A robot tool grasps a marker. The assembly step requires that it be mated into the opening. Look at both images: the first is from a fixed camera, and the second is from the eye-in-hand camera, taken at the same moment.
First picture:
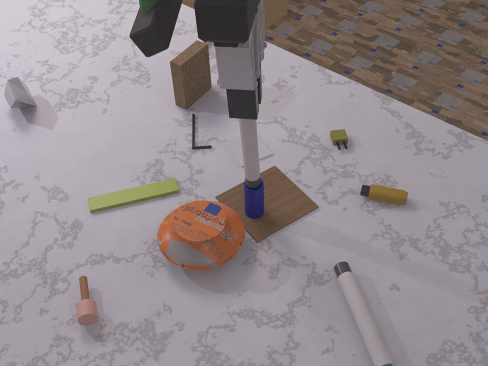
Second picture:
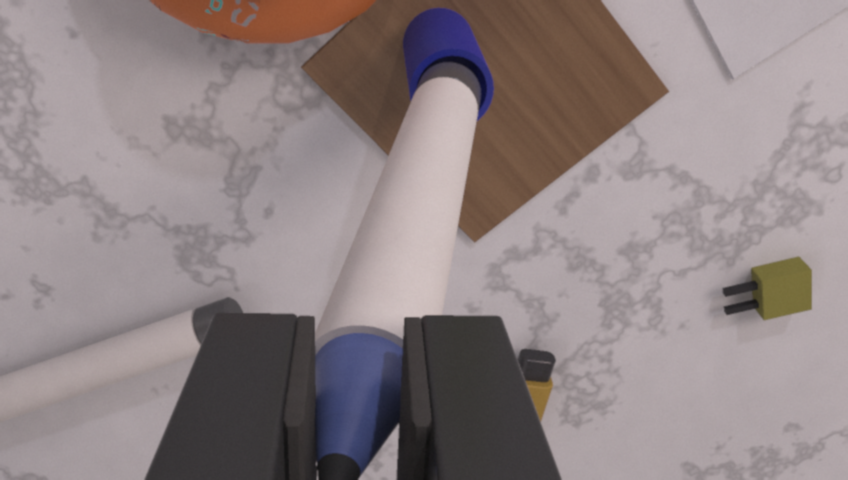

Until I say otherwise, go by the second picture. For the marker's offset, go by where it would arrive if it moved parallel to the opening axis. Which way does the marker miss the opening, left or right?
left

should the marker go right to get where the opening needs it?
yes

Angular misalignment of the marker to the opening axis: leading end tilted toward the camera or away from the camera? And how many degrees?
away, 3.5°

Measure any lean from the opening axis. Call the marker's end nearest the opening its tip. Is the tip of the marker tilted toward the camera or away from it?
away

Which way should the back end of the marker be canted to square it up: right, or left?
It should be canted right.
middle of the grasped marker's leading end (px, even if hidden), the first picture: (253, 182)
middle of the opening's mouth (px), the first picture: (253, 183)
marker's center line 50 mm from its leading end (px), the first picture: (250, 152)
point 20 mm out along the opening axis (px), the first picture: (253, 169)
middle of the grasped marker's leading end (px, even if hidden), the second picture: (449, 92)
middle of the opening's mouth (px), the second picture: (451, 90)
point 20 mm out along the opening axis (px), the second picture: (459, 119)
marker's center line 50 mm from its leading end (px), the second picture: (424, 175)
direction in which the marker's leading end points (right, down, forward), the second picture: [0.12, -0.47, 0.88]
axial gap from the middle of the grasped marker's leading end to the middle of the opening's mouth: 3 mm
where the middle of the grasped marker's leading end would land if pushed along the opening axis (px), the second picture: (448, 88)
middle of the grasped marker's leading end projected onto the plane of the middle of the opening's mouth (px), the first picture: (253, 184)

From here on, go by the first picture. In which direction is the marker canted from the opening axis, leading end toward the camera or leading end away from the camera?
away

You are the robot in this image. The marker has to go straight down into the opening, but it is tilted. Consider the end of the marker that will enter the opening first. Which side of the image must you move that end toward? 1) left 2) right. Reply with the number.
1

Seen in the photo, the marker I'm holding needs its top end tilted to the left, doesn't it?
No

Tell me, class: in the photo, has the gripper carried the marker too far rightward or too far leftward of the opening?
It has carried it too far leftward.

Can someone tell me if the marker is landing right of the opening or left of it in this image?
It's landing left of it.
